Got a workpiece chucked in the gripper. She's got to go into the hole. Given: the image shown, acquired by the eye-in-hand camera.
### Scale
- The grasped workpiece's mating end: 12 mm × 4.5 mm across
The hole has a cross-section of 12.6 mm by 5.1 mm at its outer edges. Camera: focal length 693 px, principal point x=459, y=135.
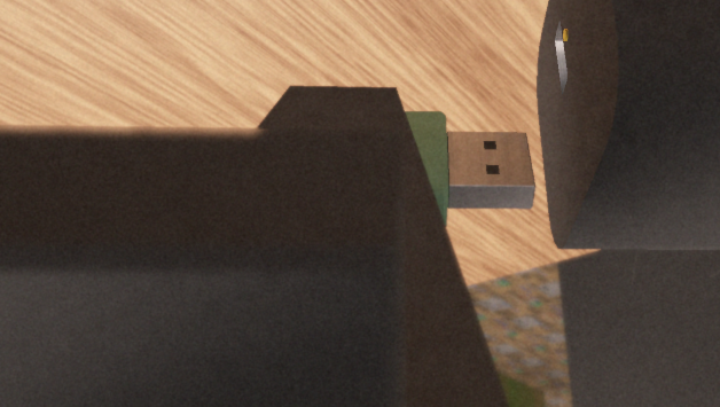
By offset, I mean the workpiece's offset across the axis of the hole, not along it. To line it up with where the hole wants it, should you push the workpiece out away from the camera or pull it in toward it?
Push out
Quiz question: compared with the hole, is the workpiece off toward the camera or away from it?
Toward it
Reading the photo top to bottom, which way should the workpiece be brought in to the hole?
Toward the top
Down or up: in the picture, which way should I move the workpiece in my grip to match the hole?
up
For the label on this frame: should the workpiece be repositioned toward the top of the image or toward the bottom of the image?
Top
